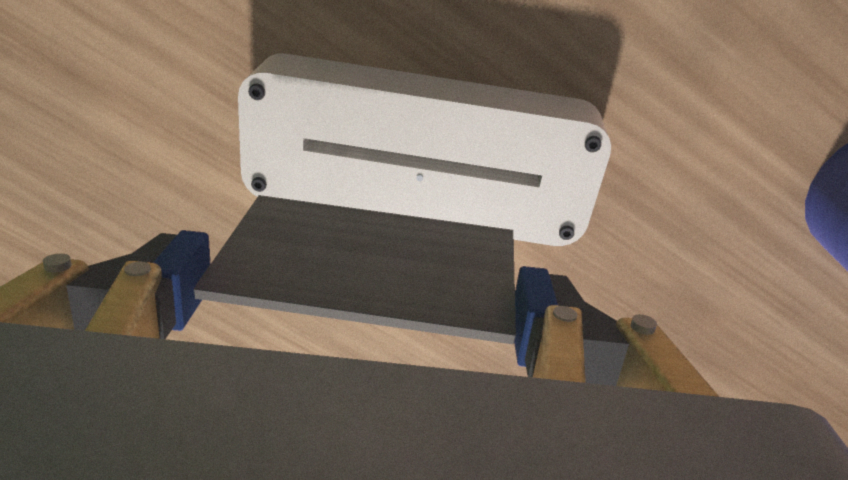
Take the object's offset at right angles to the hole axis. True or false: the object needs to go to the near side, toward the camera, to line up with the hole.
True
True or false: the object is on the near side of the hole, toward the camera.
False
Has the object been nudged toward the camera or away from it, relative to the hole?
Away from it
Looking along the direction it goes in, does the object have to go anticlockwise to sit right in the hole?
No
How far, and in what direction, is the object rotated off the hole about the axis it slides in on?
2 degrees counterclockwise
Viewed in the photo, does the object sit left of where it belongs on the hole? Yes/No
Yes
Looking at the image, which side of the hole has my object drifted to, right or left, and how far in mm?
Left, 6.0 mm
